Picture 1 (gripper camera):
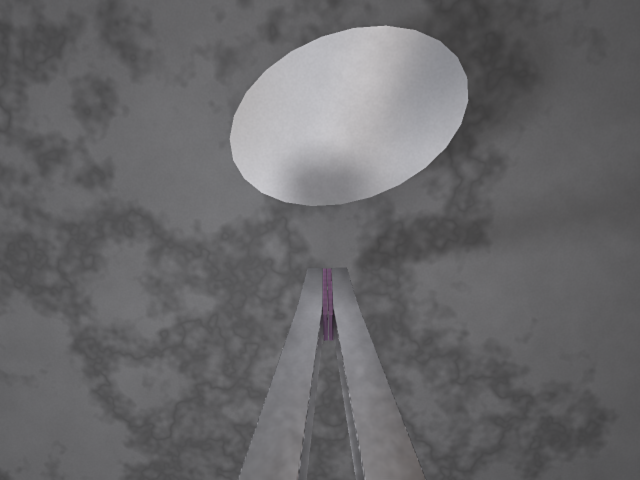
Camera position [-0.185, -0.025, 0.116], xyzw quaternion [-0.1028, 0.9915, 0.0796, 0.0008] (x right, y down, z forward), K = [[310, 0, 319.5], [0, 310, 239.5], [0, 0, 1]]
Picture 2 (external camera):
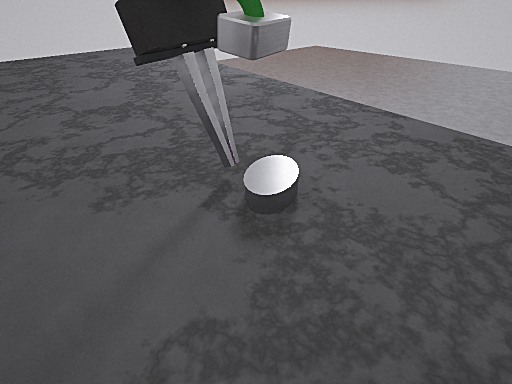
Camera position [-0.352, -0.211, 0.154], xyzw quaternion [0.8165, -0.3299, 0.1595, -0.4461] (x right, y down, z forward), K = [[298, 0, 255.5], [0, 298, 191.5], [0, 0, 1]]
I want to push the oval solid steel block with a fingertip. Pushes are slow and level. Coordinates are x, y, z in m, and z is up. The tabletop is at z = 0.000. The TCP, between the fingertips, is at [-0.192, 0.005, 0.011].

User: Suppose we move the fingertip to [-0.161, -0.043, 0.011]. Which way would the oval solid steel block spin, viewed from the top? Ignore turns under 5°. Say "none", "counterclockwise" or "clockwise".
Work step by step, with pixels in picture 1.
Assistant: The push goes from [327, 280] to [264, 120].
In picture 1, it goes mostly up.
The center of mass is at [345, 126].
The push's line passes left of the center of mass.
Pushing up, left of the center of mass, turns it clockwise.
Answer: clockwise
